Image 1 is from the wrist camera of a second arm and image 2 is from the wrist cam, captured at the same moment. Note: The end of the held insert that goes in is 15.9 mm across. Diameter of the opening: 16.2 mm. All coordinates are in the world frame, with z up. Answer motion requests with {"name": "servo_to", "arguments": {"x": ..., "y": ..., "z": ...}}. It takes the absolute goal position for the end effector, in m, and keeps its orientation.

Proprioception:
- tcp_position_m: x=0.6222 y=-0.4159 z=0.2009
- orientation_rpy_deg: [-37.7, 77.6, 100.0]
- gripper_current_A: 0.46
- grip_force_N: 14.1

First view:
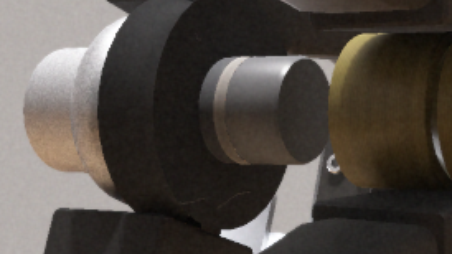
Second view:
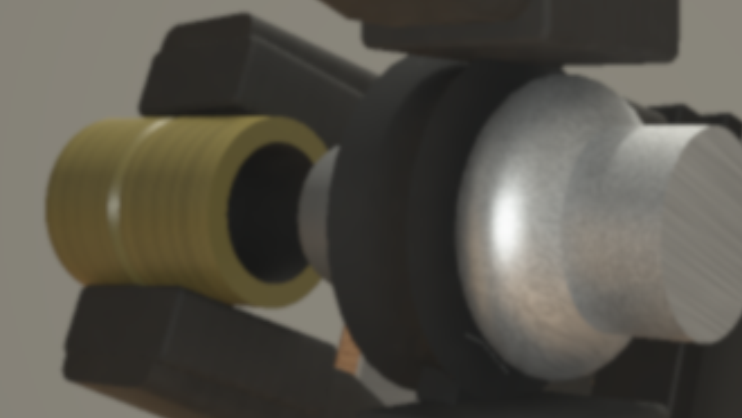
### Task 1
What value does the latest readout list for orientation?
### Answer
[-37.7, 77.6, 100.0]
